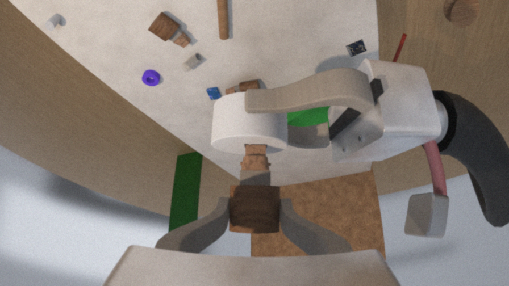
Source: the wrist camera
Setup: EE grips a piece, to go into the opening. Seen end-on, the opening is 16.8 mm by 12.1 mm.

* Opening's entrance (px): (255, 146)
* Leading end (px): (255, 146)
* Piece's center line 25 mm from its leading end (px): (255, 179)
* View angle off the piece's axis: 76 degrees
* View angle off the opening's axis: 76 degrees
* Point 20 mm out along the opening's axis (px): (255, 172)
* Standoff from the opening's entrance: 0 mm
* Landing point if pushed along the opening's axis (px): (255, 146)
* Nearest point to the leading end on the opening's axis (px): (255, 146)
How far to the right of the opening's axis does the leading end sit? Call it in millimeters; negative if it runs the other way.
0
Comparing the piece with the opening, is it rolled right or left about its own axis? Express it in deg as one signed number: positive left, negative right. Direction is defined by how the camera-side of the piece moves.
0
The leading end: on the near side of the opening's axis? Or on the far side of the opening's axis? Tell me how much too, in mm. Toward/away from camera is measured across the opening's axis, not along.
Hard to tell from this view: somewhere between 3 mm to the near side and 11 mm to the far side. A closer look or another angle would help.
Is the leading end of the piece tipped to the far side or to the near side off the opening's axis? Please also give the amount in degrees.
0 degrees
